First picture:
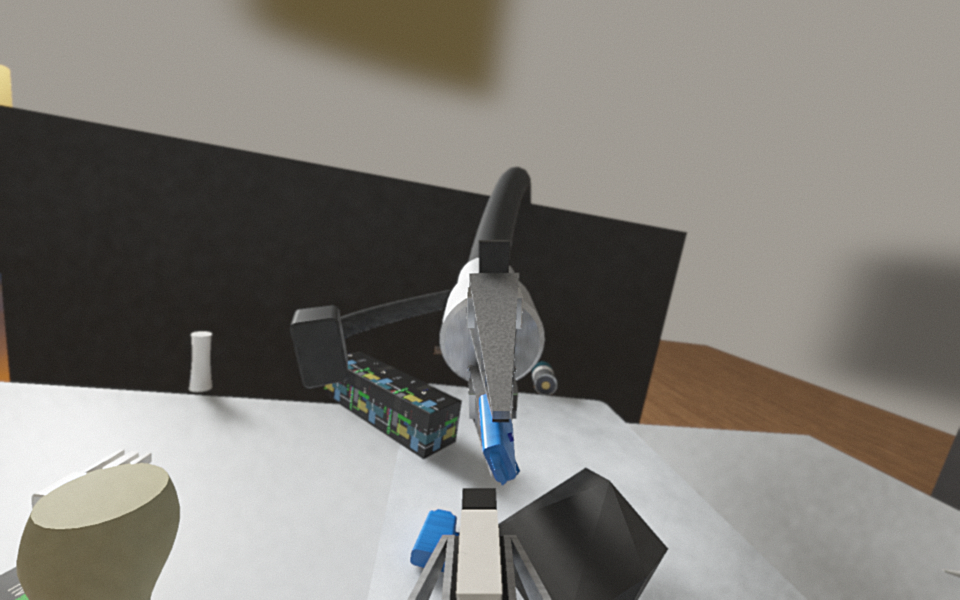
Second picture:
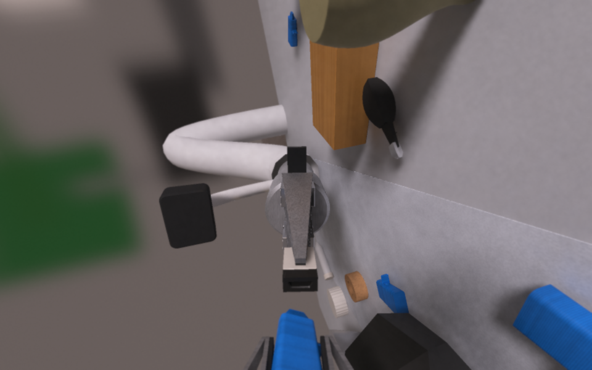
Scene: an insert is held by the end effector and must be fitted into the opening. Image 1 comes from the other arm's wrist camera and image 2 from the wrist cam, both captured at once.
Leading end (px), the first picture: x=500, y=476
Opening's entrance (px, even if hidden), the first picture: x=479, y=511
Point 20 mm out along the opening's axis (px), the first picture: x=479, y=460
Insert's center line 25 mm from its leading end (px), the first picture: x=497, y=425
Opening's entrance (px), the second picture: x=300, y=284
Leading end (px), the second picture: x=296, y=311
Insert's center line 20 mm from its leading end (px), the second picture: x=296, y=353
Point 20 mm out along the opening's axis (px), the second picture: x=301, y=317
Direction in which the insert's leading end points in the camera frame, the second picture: [-0.01, -0.34, 0.94]
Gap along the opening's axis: 10.7 mm
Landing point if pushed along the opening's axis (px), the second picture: x=295, y=295
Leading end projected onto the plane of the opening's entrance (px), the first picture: x=502, y=505
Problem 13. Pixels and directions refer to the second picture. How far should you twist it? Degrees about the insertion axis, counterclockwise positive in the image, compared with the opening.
+21
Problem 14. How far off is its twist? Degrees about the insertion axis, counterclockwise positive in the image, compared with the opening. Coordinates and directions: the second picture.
-21
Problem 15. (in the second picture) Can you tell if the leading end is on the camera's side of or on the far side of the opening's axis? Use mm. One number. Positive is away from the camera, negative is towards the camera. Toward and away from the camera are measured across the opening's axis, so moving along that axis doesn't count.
7.0
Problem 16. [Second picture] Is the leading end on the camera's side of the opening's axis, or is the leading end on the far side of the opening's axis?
Far side
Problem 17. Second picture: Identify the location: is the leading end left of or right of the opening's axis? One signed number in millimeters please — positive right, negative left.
-2.6
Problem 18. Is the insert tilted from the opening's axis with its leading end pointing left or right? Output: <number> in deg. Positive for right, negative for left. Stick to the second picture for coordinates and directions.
0
